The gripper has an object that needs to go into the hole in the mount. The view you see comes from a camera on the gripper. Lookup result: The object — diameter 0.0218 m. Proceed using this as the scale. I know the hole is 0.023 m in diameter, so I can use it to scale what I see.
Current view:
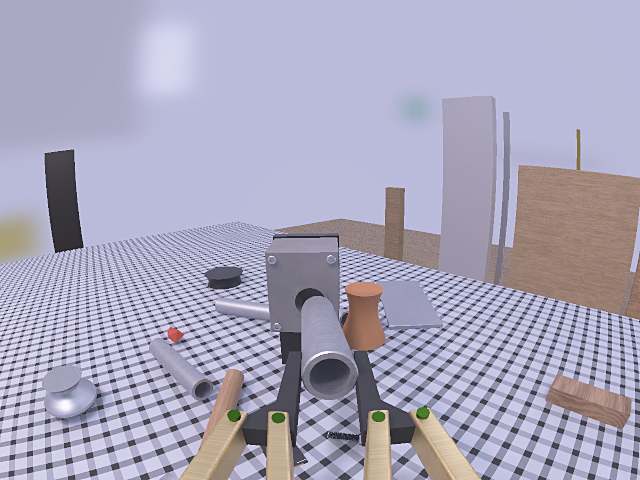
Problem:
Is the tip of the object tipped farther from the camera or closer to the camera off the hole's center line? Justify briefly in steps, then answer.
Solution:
Tip at (317, 311)
50 mm back along its center line: (322, 335)
If it were straight, that would be at (314, 351)
The difference has a component of 15.6 px closer to the camera
At about 1.57 px/mm, that's 15.6 / 1.57 = 9.9 mm
Its tail end leans asin(9.9 / 50) = 11° that way, so its tip points farther from the camera
Final answer: Farther

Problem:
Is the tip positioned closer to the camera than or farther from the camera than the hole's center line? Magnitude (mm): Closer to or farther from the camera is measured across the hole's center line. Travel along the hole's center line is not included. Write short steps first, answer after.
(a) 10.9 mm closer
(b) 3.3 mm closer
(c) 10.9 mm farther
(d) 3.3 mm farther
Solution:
Tip at (317, 311), hole at (310, 302)
Gap along the axis ≈ 20.6 mm
Pushed straight in, it lands at (318, 299)
Its miss has a component of 4.0 px closer to the camera
Scale that way ≈ 1.22 px/mm
Offset = 4.0 / 1.22 = 3.3 mm
Final answer: b

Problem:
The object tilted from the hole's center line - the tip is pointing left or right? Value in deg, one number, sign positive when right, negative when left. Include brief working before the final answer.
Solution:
Tip at (317, 311)
50 mm back along its center line: (322, 335)
If it were straight, that would be at (314, 351)
The difference has a component of 6.0 px right
At about 1.89 px/mm, that's 6.0 / 1.89 = 3.2 mm
Its tail end leans asin(3.2 / 50) = 4° that way, so its tip points left
Final answer: -4
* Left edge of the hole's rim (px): (295, 300)
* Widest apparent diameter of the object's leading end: 32 px
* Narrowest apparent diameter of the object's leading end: 31 px
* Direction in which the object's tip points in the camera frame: [-0.06, -0.04, 1.00]
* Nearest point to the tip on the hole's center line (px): (308, 314)
